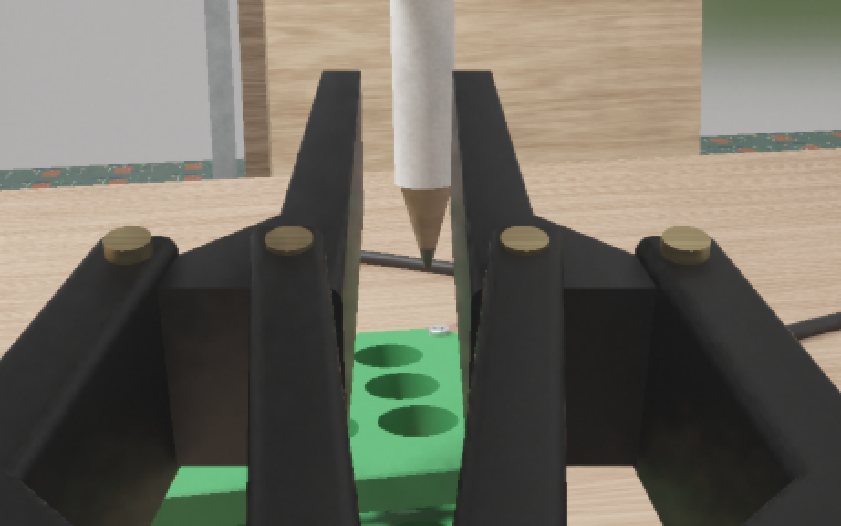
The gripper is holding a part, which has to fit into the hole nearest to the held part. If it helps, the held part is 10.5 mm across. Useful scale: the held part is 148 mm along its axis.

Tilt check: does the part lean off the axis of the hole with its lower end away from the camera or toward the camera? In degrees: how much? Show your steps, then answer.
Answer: If it were straight, the part would be seen about 75° from end-on
It's seen about 75° from end-on
Its upper end leans 75 - 75 = 0°
Answer: 0 degrees
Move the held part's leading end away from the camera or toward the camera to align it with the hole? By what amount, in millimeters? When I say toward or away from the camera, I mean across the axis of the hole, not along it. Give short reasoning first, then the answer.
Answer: Lower end at (427, 267), hole at (418, 420)
Gap along the axis ≈ 28.7 mm
Pushed straight in, it lands at (431, 426)
Its miss has a component of 6.6 px toward the camera
Scale that way ≈ 2.2 px/mm
Offset = 6.6 / 2.2 = 3.0 mm
Answer: away, 3.0 mm
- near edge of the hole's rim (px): (418, 436)
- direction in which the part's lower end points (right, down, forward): [0.02, 0.98, 0.18]
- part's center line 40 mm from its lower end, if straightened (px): (423, 32)
